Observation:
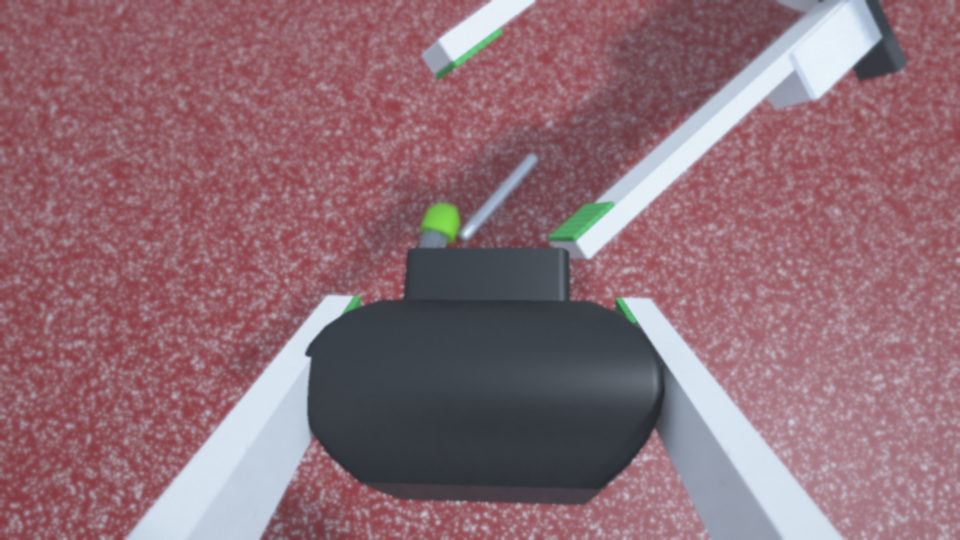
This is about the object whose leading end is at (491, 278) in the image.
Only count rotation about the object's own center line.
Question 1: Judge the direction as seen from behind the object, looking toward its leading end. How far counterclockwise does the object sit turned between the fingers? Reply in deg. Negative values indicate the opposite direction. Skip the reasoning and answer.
+4
